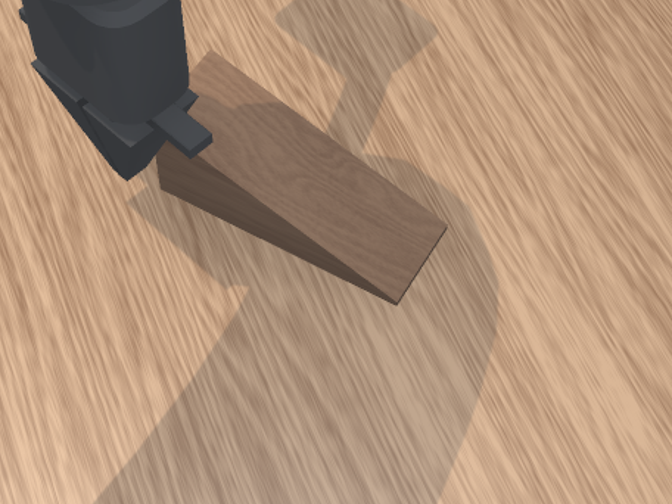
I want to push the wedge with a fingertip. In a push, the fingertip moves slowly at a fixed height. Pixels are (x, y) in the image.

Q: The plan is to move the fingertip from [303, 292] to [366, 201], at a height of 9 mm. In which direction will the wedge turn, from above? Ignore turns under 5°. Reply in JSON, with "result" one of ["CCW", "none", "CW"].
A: {"result": "CCW"}
